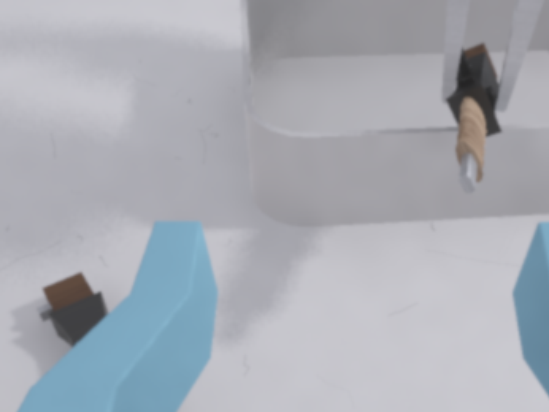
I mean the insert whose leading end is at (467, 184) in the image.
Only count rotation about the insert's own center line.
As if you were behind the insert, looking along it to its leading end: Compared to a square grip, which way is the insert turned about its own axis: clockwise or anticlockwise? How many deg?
32 degrees clockwise
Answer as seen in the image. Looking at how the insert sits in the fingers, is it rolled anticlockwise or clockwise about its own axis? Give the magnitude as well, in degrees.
32 degrees anticlockwise
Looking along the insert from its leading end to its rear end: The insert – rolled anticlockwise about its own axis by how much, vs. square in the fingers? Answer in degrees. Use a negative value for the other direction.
32
